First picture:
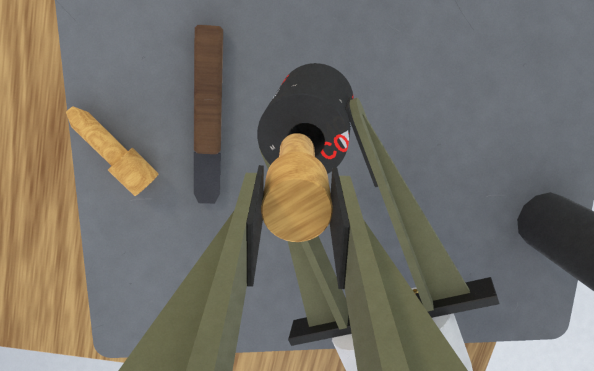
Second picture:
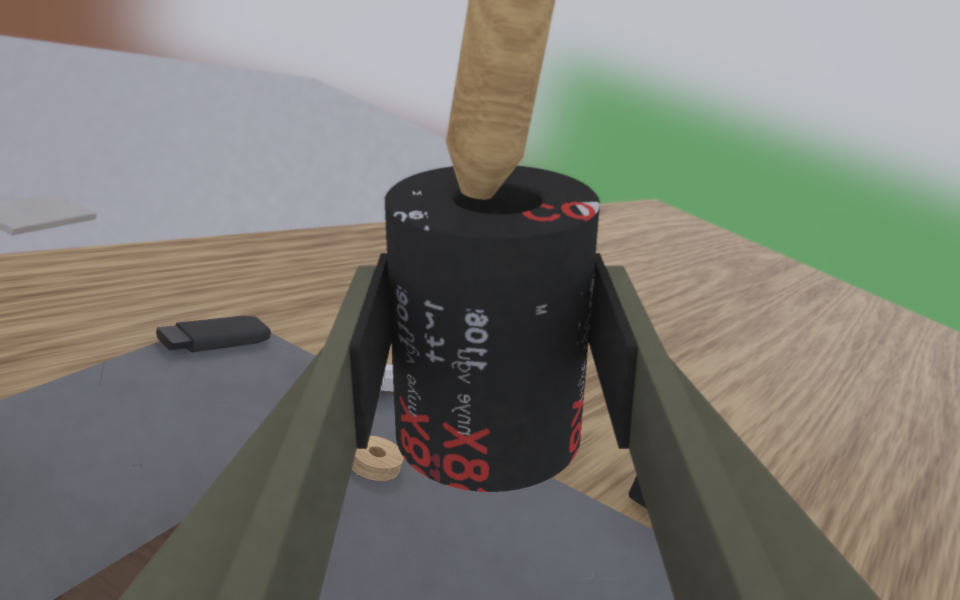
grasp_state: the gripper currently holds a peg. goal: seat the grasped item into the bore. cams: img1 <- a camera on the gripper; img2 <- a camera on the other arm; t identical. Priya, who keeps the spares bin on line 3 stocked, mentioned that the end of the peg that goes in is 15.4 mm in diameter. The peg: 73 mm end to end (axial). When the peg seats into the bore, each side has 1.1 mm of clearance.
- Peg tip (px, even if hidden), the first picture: (297, 143)
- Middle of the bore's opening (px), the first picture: (306, 141)
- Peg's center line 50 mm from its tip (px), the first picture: (296, 184)
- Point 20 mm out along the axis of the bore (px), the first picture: (300, 158)
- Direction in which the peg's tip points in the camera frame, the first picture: [0.00, -0.38, 0.92]
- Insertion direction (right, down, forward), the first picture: [0.14, -0.46, 0.88]
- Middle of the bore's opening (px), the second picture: (498, 197)
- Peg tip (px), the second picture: (476, 193)
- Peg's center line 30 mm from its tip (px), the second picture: (505, 37)
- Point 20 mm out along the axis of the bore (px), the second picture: (500, 95)
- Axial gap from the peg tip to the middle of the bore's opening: 1 mm
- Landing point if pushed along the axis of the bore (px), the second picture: (476, 196)
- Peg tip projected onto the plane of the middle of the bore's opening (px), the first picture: (297, 143)
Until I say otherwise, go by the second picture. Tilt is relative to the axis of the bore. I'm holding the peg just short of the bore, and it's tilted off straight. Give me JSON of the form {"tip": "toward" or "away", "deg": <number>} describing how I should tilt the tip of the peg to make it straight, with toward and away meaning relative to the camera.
{"tip": "away", "deg": 2}
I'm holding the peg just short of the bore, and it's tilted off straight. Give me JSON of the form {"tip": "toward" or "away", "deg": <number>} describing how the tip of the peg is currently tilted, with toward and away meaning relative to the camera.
{"tip": "toward", "deg": 2}
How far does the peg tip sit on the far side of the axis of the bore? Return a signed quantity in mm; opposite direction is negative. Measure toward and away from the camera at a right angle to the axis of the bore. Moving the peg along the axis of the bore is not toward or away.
0
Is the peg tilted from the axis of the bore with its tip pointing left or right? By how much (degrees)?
Left, 10 deg
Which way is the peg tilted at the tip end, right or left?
Left
